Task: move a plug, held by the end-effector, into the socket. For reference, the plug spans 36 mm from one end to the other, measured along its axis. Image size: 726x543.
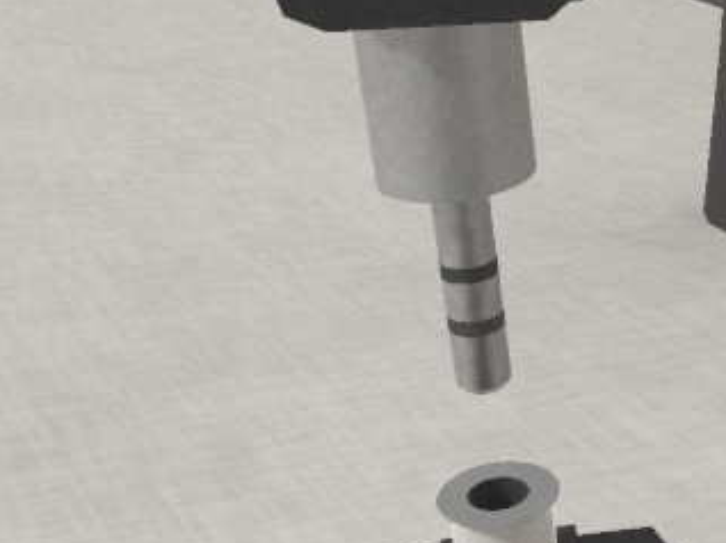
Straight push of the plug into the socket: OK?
Yes. It's lined up and straight, so guide it straight in.
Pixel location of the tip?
(484, 385)
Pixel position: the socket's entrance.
(498, 494)
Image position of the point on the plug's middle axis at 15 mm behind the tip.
(454, 157)
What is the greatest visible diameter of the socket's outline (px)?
63
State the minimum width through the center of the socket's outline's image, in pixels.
33
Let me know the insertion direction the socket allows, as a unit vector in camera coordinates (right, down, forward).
[0.09, 0.91, 0.40]
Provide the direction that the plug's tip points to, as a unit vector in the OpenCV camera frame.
[0.09, 0.91, 0.40]
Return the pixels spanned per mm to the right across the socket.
15.6
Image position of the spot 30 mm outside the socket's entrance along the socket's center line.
(437, 39)
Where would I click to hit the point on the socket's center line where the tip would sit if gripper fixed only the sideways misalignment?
(483, 386)
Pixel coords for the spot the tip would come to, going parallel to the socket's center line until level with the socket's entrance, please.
(499, 492)
